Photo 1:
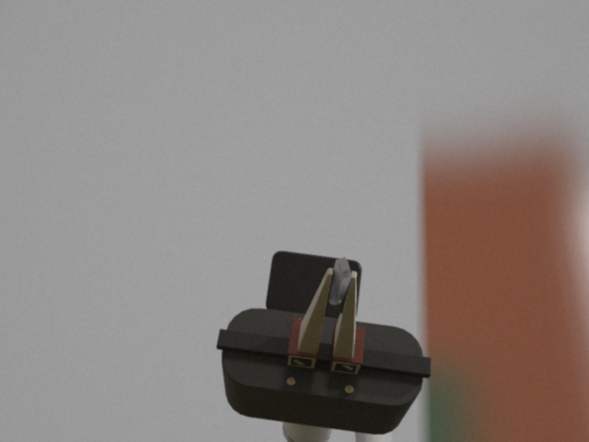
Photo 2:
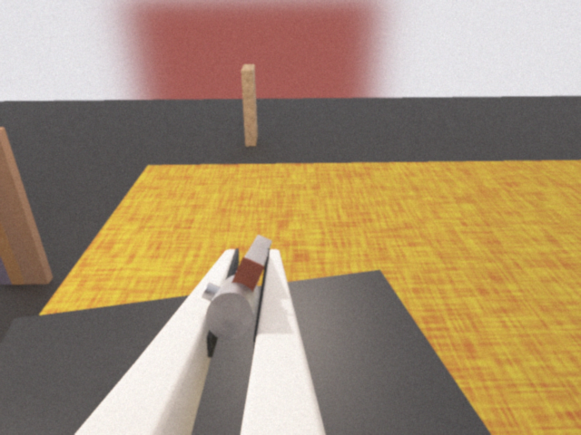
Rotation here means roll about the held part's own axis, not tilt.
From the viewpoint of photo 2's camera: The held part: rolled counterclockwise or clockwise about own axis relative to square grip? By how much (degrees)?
Clockwise, 24 deg

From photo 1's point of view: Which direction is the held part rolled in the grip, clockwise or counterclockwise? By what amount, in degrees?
Counterclockwise, 24 deg

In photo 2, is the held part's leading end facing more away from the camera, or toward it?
Away
